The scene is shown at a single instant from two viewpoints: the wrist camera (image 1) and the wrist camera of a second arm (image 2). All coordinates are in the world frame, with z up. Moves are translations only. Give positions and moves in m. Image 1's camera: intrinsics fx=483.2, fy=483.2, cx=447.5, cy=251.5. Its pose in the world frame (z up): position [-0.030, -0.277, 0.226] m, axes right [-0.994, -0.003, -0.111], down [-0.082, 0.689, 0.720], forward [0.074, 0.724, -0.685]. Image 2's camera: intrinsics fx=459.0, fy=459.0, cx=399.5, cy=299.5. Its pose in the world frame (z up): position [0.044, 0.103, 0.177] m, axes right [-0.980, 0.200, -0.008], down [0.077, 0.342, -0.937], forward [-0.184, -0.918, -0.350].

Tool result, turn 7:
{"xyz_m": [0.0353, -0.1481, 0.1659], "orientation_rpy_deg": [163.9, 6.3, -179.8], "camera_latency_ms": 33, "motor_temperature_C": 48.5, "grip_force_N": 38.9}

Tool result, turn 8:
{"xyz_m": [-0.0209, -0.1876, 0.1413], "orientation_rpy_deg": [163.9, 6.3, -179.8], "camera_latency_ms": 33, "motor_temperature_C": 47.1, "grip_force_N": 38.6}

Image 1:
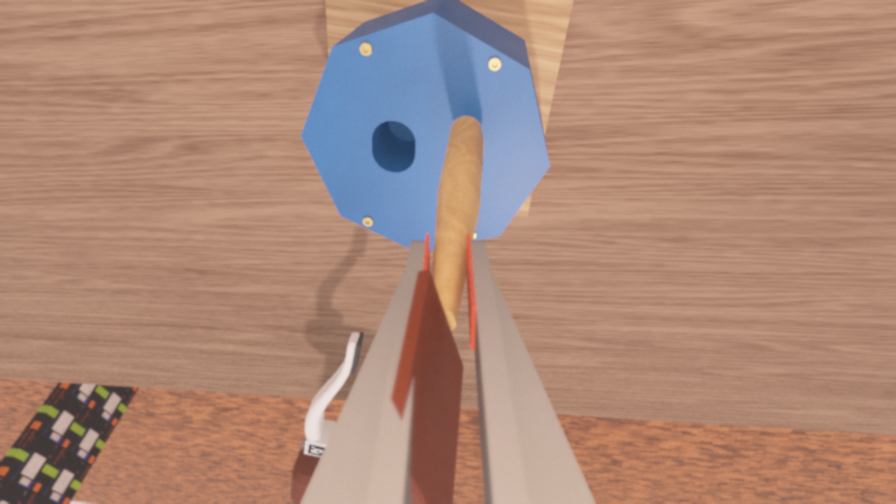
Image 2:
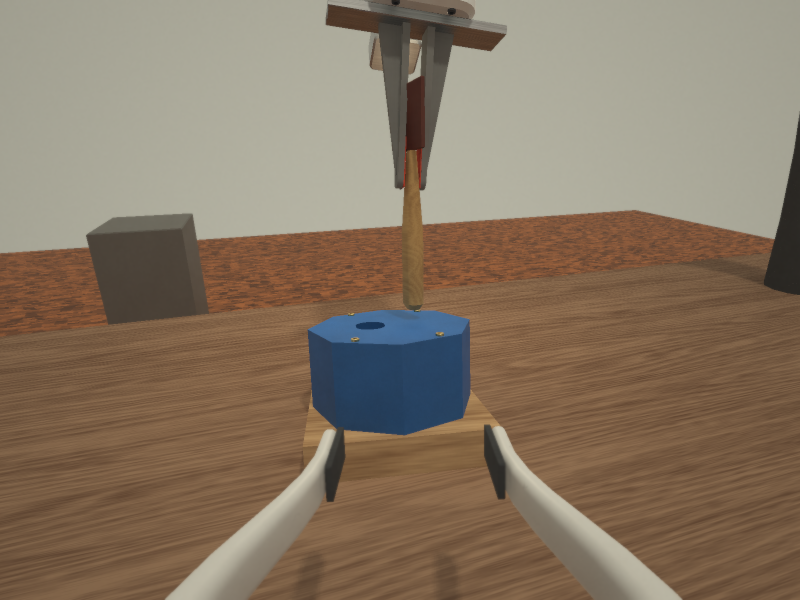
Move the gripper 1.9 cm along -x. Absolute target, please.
[-0.0399, -0.1876, 0.1413]
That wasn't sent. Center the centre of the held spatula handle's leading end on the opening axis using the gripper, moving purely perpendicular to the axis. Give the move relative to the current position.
[0.0307, 0.0108, 0.0026]
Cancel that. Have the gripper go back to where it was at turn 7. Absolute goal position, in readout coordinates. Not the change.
[0.0353, -0.1481, 0.1659]
